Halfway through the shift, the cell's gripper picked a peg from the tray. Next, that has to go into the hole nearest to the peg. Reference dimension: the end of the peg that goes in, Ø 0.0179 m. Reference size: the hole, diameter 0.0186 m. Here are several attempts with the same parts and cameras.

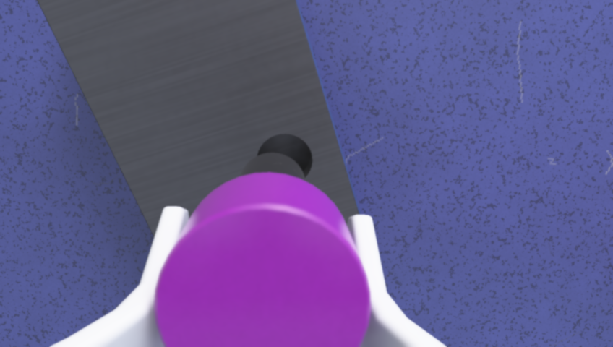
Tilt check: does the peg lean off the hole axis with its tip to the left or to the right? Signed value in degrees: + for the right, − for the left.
0

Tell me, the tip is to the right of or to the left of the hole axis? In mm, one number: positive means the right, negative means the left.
-3.6

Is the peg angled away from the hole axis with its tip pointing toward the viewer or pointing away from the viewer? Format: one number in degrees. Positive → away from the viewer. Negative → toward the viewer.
9

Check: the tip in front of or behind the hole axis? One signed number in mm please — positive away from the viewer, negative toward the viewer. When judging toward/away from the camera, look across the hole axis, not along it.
-4.2
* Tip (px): [272, 185]
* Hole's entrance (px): [284, 160]
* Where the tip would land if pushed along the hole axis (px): [274, 148]
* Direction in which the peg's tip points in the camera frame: [-0.05, -0.22, 0.97]

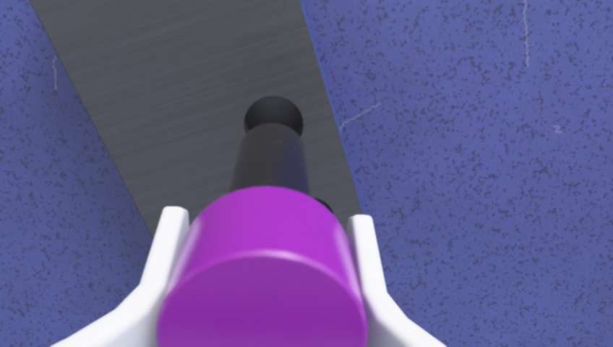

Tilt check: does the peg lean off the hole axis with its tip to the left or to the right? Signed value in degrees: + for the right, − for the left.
0

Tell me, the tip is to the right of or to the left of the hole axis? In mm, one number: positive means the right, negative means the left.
0.0

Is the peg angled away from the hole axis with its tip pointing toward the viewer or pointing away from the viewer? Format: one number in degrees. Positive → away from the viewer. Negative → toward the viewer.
0

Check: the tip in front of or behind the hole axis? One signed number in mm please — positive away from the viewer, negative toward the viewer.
0.0
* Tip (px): [272, 155]
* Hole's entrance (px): [273, 125]
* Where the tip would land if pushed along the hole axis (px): [273, 125]
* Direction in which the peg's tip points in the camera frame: [-0.05, -0.41, 0.91]
